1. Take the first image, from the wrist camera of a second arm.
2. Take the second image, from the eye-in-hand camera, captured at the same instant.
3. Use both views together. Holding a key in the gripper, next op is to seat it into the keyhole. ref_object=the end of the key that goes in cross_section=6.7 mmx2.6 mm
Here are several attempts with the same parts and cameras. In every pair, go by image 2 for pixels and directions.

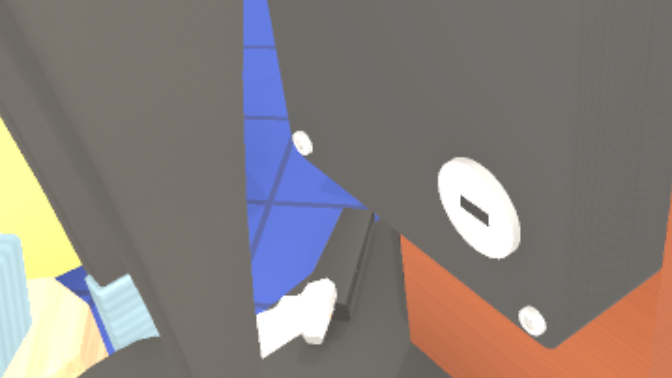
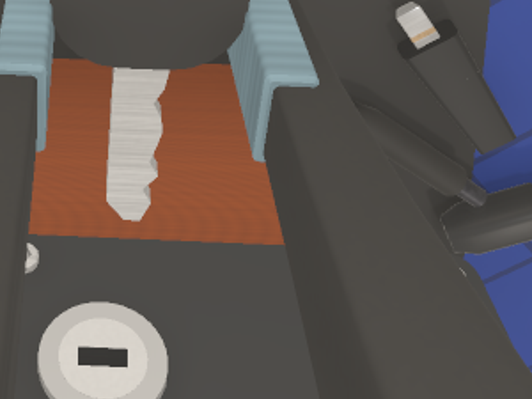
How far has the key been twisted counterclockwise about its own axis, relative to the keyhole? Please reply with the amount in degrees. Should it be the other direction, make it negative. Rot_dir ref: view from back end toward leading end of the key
0.0
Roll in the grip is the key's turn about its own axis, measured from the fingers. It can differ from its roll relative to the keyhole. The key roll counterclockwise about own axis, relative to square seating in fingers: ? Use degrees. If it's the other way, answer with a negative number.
0.0
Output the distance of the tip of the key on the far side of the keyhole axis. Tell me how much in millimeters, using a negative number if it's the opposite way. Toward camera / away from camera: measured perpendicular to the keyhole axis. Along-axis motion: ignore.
+0.4
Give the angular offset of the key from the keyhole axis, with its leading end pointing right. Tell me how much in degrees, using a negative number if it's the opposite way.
-0.4
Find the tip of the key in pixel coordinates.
[131, 212]
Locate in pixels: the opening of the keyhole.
[102, 357]
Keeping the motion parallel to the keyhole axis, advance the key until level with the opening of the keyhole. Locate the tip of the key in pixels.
[121, 356]

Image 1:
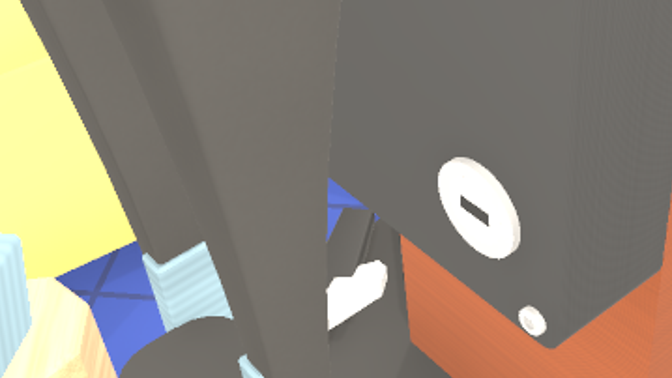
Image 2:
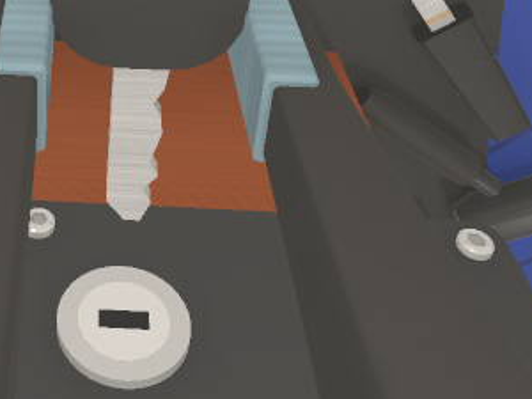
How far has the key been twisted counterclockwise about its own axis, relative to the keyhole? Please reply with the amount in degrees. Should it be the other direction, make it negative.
0.0
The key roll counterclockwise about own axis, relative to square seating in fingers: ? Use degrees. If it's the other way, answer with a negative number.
0.0
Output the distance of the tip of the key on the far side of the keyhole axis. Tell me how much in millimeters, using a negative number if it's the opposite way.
-0.1
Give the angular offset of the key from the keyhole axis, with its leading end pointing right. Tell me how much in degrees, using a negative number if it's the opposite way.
0.0
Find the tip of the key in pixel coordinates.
[131, 212]
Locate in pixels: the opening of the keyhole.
[123, 319]
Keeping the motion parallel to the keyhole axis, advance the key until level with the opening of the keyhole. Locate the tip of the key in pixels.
[123, 320]

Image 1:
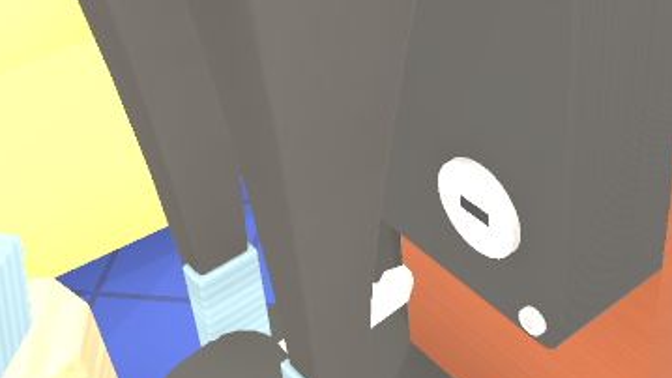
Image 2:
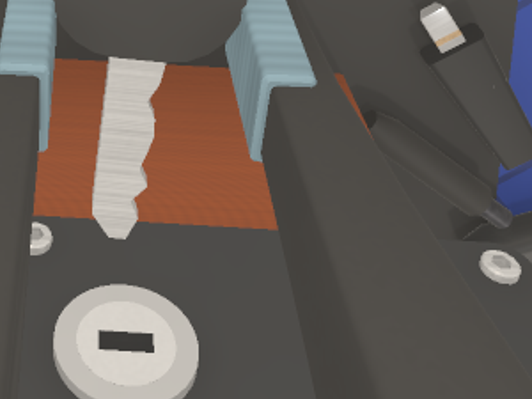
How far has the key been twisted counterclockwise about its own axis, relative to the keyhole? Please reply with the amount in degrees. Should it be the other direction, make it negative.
0.0
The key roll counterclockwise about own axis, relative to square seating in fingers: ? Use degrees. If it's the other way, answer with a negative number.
+0.4
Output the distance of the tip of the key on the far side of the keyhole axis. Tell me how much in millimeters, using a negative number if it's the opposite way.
+1.5
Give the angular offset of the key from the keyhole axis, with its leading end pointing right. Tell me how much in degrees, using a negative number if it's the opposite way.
-2.0
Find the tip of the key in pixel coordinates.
[116, 231]
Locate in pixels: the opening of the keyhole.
[125, 341]
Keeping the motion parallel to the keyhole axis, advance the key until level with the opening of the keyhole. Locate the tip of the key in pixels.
[108, 329]

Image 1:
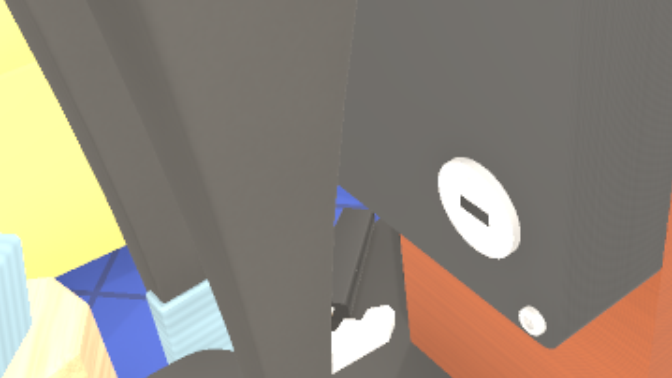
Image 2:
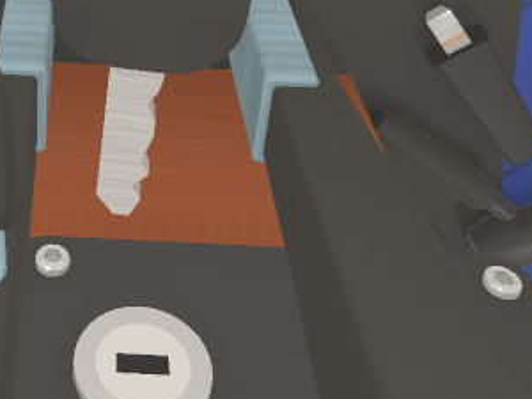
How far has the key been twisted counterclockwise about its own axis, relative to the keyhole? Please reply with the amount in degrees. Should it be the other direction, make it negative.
-4.3
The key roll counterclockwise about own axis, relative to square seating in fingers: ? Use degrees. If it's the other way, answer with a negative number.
-4.4
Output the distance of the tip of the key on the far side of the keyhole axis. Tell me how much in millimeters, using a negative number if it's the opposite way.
+5.5
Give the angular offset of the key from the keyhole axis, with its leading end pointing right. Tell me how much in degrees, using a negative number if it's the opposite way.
-2.5
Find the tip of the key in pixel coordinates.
[121, 206]
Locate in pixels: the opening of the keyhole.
[142, 364]
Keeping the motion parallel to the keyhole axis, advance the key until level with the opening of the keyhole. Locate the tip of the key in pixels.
[113, 324]

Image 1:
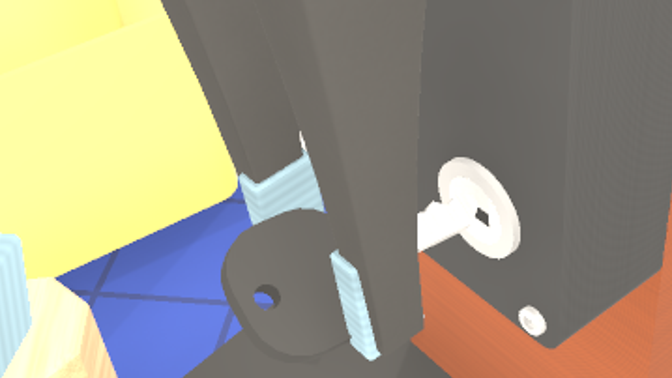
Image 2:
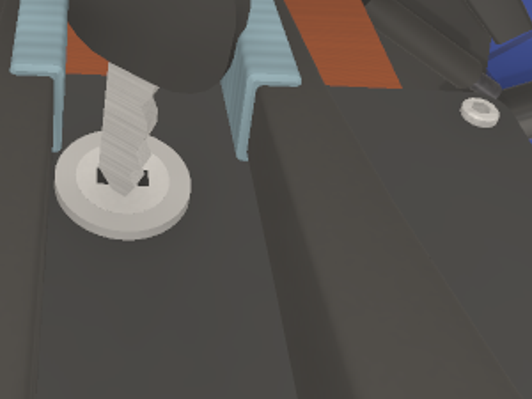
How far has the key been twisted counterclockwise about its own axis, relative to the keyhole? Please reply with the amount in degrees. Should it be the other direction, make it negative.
-31.8
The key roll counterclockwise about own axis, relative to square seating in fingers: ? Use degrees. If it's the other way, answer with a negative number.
-31.9
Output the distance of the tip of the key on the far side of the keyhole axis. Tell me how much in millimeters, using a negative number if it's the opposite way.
-2.0
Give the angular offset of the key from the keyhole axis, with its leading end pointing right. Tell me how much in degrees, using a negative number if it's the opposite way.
-1.5
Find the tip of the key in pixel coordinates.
[123, 186]
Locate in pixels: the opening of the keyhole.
[122, 177]
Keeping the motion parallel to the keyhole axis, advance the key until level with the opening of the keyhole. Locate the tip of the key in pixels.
[123, 188]
